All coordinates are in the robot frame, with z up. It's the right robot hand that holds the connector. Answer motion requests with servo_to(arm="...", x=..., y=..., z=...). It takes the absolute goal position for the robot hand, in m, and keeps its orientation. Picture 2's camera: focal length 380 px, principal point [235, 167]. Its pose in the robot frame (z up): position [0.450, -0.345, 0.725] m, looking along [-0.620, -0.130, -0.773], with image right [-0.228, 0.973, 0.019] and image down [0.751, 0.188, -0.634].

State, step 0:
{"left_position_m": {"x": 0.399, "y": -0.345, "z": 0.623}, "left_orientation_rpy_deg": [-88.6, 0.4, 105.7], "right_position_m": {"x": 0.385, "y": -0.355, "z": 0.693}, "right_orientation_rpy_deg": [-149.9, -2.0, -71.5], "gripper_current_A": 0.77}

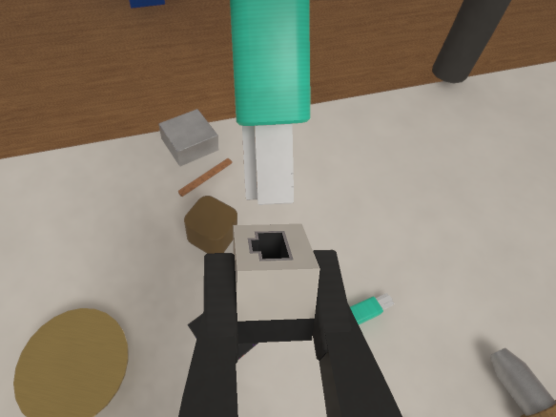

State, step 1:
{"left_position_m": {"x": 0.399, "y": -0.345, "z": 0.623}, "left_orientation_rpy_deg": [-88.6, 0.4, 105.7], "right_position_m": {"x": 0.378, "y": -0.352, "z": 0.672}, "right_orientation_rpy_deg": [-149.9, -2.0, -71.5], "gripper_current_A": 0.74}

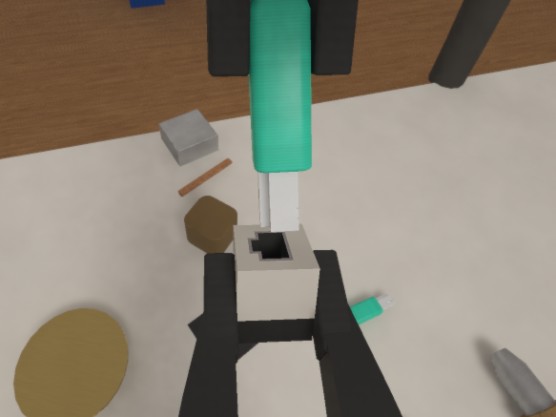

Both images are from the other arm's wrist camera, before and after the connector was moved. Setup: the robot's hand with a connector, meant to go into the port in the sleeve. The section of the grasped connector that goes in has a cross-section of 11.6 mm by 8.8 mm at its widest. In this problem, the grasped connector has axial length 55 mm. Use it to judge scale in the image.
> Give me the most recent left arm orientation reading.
[-88.6, 0.4, 105.7]
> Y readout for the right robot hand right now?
-0.352
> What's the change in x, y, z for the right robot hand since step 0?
{"x": -0.007, "y": 0.003, "z": -0.021}
